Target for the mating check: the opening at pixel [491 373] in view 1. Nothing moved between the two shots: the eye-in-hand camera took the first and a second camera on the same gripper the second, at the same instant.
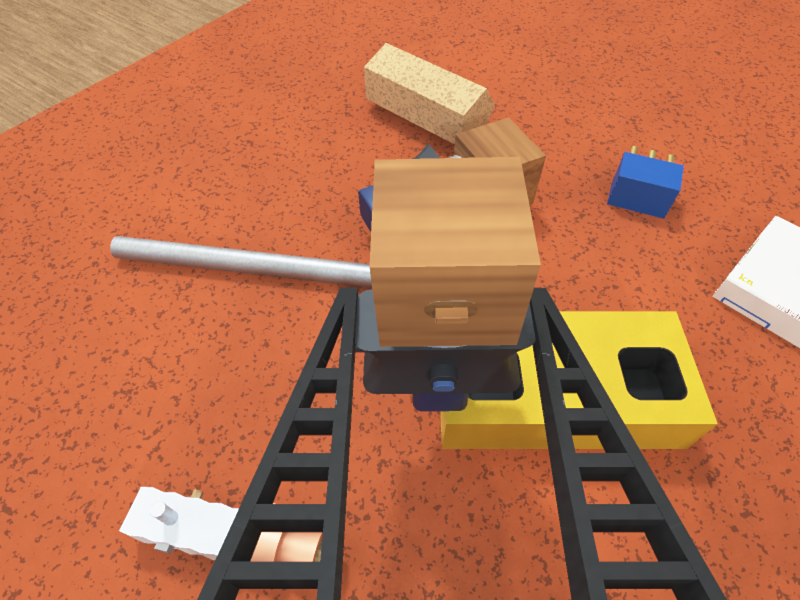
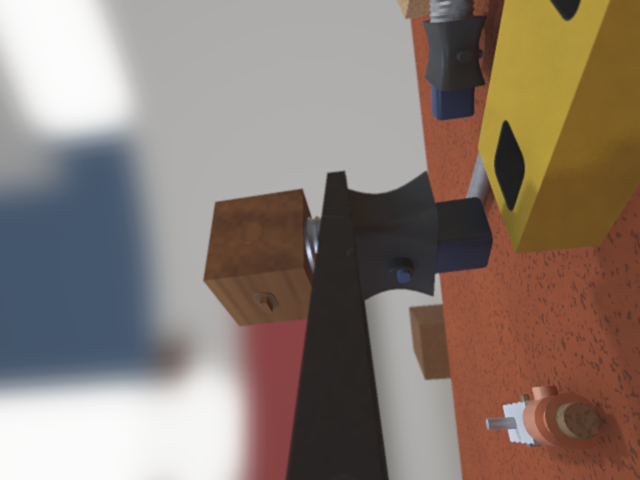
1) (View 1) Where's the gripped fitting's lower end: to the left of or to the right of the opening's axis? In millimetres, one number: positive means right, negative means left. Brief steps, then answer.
Leading end at (439, 387), opening at (491, 373)
Gap along the axis ≈ 5.6 mm
Pushed straight in, it lands at (438, 395)
Its miss has a component of 47.8 px left
Scale that way ≈ 3.29 px/mm
Offset = 47.8 / 3.29 = 14.5 mm
Final answer: -14.5

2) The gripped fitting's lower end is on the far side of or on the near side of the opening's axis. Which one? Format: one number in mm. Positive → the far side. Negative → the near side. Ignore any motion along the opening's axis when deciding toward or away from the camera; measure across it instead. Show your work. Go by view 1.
View 1: leading end at (439, 387), opening at (491, 373)
View 2: leading end at (482, 232), opening at (507, 166)
Let g be the gap along the axis, d the offset away from view 1's camera, and s the offset to the right in view 1
s ≈ -14.5 mm
In view 1 it looks -8.5 mm out along the axis: 0.49 g + 0.87 d + 0.08 s = -8.5
In view 2 it looks 7.5 mm out along the axis: 0.95 g + 0.15 d - 0.27 s = 7.5
Solving: g = 5.6 mm, d = -11.6 mm
Final answer: -11.6

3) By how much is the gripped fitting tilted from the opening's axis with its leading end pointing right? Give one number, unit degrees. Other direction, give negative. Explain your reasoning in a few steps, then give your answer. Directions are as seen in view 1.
Leading end at (439, 387)
50 mm back along its center line: (445, 286)
If it were straight, that would be at (451, 283)
The difference has a component of 5.0 px left
At about 4.63 px/mm, that's 5.0 / 4.63 = 1.1 mm
Its tail end leans asin(1.1 / 50) = 1° that way, so its leading end points right
Final answer: 1

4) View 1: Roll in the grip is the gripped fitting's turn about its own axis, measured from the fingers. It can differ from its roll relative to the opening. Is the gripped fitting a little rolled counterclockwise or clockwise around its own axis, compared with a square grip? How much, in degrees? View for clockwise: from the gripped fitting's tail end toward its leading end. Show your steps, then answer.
Across its leading end, its midline runs from (413, 387) to (464, 386)
Square in the fingers, that would run from (413, 387) to (464, 386)
So it's rolled about 0°
Final answer: 0°

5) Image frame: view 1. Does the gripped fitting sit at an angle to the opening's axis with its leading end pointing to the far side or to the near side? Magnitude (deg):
1° to the far side
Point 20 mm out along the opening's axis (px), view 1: (501, 339)
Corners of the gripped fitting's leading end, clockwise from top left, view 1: (413, 364), (463, 364), (466, 410), (414, 411)
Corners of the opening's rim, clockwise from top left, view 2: (504, 115), (526, 166), (511, 215), (492, 166)
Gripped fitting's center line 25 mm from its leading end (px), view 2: (391, 244)
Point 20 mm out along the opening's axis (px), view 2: (427, 176)
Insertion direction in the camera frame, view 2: [0.99, -0.11, -0.12]
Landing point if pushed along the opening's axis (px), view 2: (503, 230)

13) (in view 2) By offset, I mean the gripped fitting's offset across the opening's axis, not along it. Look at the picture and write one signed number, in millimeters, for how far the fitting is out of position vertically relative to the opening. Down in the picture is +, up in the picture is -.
+16.5 mm

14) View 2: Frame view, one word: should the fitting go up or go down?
up
